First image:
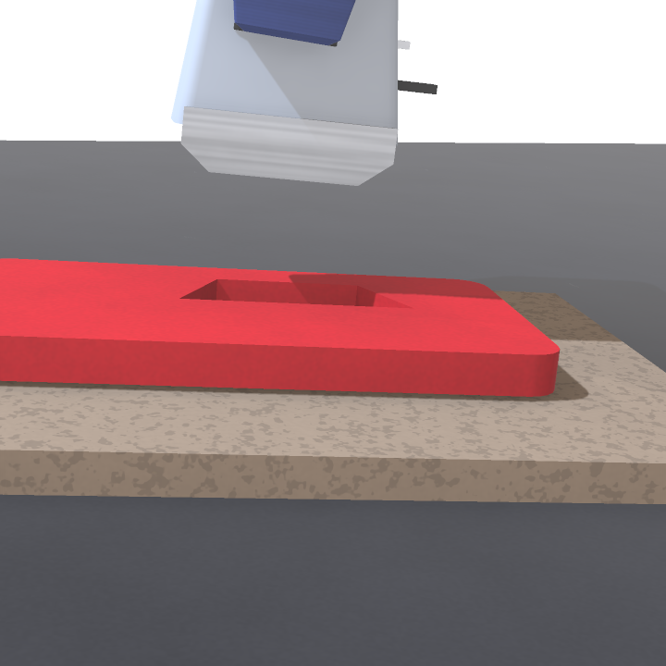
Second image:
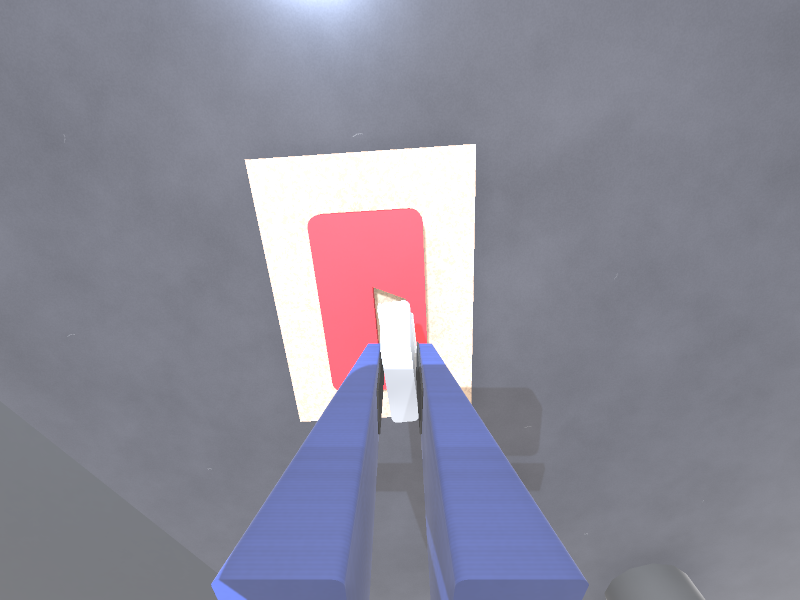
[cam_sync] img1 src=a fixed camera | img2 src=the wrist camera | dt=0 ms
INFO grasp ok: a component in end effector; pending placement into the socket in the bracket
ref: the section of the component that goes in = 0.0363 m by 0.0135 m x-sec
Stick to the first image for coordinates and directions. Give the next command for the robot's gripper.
Swing the component's tail end 2.3 degrees left, pivoting on its leading end. Turn it 3.1 degrees clockwise, as seen from its tail end. Shift the component 3.7 mm right and 3.9 mm to the near side. Then guide it straight in.
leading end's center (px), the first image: (280, 175)
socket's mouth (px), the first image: (293, 292)
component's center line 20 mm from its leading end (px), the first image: (292, 57)
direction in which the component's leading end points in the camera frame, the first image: [-0.12, 0.96, 0.25]
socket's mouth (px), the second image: (391, 323)
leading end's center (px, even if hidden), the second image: (399, 335)
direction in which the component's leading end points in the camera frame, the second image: [-0.01, -0.38, 0.93]
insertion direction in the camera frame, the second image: [0.00, -0.34, 0.94]
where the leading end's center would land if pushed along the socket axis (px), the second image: (399, 317)
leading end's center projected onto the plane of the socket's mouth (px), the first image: (272, 286)
